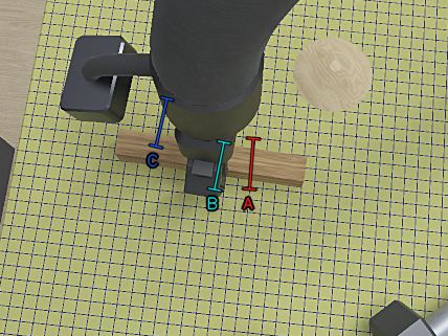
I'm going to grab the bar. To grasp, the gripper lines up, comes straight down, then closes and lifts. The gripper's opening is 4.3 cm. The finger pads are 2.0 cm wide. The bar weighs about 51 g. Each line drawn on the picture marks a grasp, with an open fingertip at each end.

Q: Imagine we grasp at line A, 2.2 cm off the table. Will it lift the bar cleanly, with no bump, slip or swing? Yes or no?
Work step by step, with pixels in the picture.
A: Open fingertips: (249, 189) and (253, 138)
Way in: clear.
The fingers overlap it by 0.3 cm from their tips.
Width at the pads: 2.2 cm
Once gripped, the pads press on it head-on.
Weight: about 51 g
Center of mass: (211, 158), 3.4 cm horizontally from the middle of where it's gripped
The pads can hold that.
Answer: Yes
